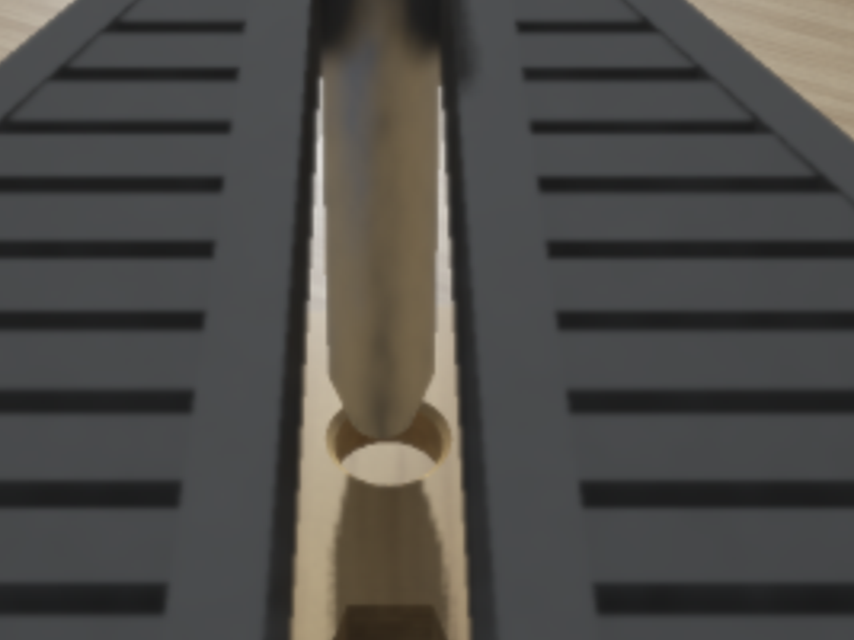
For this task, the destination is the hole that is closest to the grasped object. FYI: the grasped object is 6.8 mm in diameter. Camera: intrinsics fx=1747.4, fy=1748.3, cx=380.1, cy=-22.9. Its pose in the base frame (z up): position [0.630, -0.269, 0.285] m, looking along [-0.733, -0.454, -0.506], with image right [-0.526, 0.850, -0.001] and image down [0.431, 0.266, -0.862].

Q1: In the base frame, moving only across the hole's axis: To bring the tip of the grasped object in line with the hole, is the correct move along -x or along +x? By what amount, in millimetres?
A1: 0.3 mm +x

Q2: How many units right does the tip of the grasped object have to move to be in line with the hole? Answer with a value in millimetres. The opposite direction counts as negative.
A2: 0.5

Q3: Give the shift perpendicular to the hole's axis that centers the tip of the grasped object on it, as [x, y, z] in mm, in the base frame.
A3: [0.3, 0.7, 0.0]

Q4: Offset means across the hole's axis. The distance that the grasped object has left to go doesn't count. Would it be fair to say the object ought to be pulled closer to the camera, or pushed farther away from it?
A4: pulled

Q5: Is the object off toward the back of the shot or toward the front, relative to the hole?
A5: Toward the back

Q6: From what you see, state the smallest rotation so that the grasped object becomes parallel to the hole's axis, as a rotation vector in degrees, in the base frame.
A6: [0, 0, 0]

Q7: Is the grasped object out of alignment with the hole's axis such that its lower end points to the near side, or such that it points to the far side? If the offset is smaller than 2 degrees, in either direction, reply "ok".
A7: ok

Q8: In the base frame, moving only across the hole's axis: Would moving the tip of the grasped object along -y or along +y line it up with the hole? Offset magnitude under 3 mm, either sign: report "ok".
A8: ok
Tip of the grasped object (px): (381, 414)
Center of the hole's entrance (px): (388, 437)
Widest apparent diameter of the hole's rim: 109 px
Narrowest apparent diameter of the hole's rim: 80 px
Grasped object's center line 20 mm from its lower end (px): (380, 164)
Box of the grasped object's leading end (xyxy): [349, 391, 413, 437]
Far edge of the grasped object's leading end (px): (381, 390)
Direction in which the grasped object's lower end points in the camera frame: [0.00, 0.86, 0.51]
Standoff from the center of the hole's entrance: 1.4 mm
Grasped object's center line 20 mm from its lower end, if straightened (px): (381, 163)
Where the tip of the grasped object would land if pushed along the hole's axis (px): (381, 430)
